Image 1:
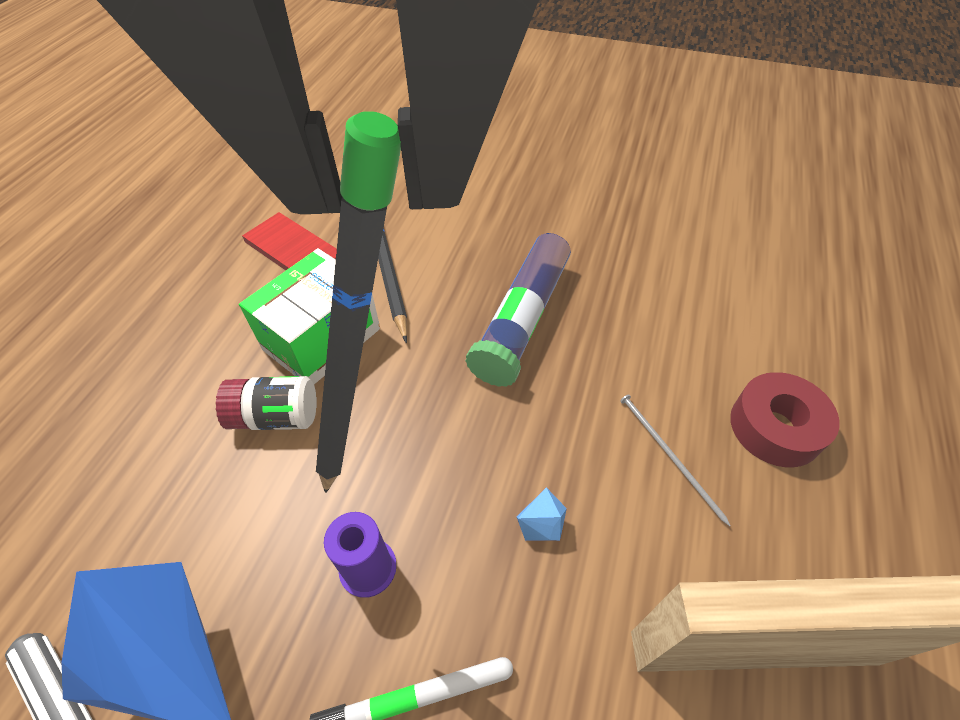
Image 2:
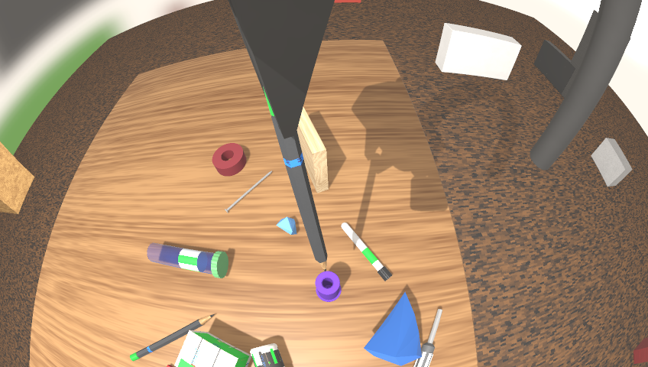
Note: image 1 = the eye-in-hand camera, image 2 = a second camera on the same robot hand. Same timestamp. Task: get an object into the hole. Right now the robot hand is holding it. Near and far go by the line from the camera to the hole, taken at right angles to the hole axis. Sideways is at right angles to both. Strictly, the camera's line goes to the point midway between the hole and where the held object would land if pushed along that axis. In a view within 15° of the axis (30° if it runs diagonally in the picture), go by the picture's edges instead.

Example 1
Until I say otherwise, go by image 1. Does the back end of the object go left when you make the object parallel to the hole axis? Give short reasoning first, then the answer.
Bottom at (325,491)
50 mm back along its center line: (336,416)
If it were straight, that would be at (283,415)
The difference has a component of 45.1 px right
At about 3.9 px/mm, that's 45.1 / 3.9 = 11.6 mm
Its back end leans asin(11.6 / 50) = 13° that way, so its bottom points left
So: yes
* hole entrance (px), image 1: (351,537)
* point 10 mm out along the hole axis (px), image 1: (346,529)
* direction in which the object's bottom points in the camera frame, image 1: [-0.26, 0.58, 0.77]
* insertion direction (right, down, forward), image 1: [0.01, 0.59, 0.80]
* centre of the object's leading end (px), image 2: (325,271)
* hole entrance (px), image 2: (327,282)
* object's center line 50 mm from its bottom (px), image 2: (313,230)
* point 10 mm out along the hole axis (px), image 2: (327,280)
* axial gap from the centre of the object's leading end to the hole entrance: 45.0 mm
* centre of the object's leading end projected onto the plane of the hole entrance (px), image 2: (327,282)
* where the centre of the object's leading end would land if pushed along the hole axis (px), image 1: (351,537)
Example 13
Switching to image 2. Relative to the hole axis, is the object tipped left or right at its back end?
left
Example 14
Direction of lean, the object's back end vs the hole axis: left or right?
left
